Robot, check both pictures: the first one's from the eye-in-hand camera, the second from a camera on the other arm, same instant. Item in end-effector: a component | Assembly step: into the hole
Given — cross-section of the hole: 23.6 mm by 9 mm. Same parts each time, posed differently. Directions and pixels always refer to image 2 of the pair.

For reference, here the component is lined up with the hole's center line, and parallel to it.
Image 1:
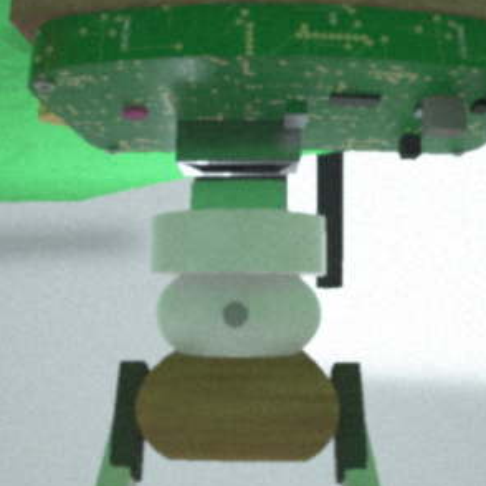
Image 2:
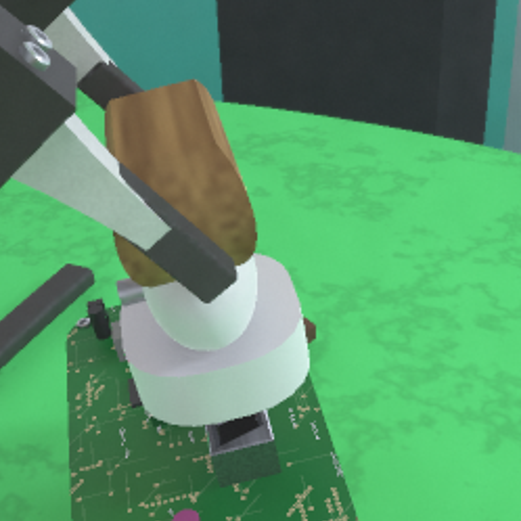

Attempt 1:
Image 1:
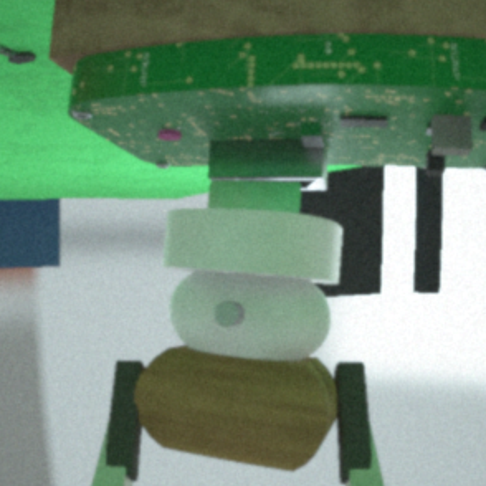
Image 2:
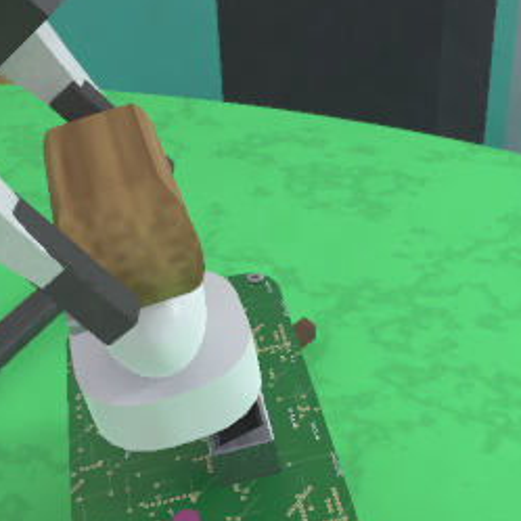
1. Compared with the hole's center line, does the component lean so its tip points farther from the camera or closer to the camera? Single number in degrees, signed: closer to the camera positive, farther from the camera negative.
-2.7
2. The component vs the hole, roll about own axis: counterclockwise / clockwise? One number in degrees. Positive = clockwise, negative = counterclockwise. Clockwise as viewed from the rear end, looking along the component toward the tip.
-4.2
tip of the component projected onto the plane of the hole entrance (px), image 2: [184, 415]

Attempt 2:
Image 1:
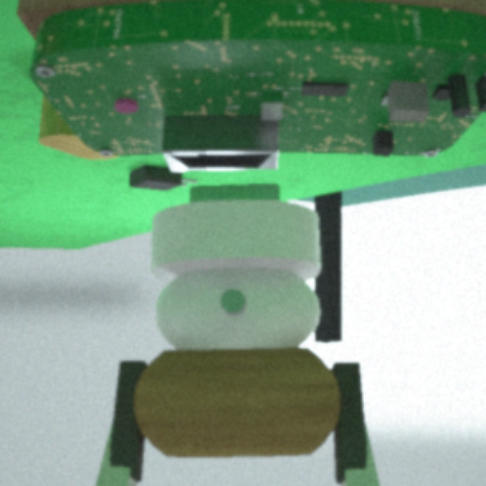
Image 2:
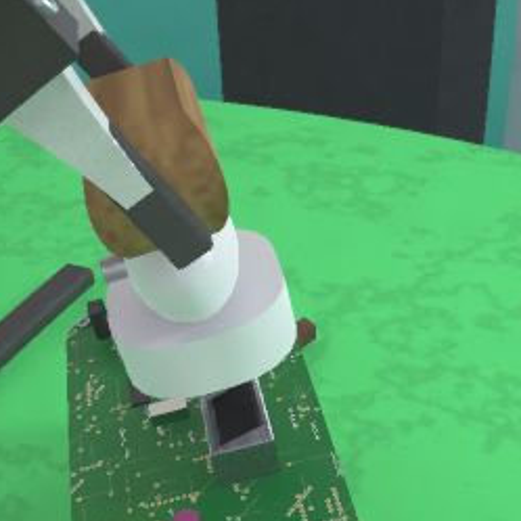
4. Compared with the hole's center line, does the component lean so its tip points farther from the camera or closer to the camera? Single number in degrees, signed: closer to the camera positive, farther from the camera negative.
1.4
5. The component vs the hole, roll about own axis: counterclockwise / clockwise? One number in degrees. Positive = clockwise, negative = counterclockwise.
0.0
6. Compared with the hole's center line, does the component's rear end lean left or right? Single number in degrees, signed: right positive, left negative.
-2.5
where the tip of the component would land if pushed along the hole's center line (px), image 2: [226, 393]

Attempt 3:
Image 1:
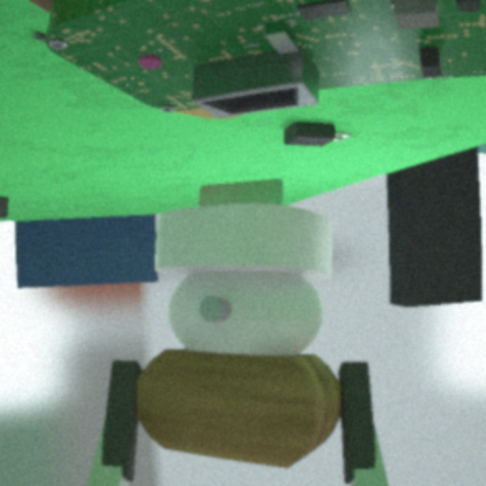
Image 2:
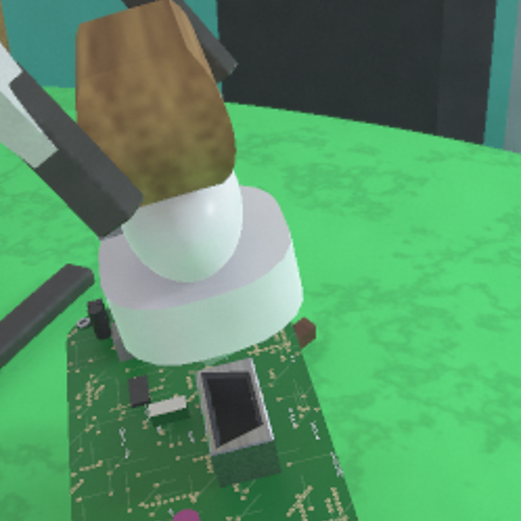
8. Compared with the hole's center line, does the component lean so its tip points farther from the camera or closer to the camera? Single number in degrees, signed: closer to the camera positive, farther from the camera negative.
-0.2
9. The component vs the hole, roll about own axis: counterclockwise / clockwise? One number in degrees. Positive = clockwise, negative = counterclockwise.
-0.4
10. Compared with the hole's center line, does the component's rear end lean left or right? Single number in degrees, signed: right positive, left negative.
-2.0
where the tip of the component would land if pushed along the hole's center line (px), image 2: [237, 408]

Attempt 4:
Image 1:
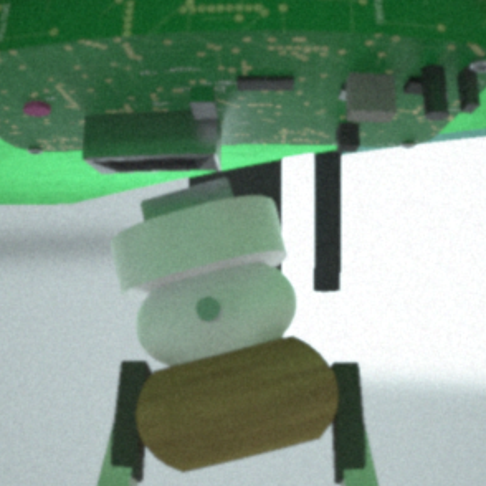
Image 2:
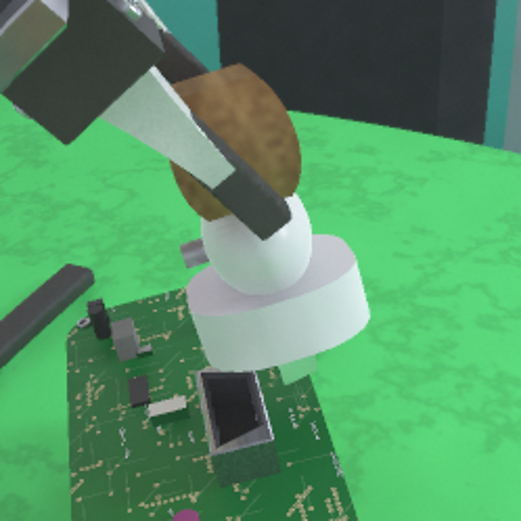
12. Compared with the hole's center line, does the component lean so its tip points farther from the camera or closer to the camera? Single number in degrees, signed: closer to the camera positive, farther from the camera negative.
14.7
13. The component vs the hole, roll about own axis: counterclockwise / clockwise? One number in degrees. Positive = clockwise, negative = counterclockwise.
0.0
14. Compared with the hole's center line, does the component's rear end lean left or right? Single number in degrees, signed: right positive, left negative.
-5.0
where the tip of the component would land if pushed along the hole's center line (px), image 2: [297, 372]
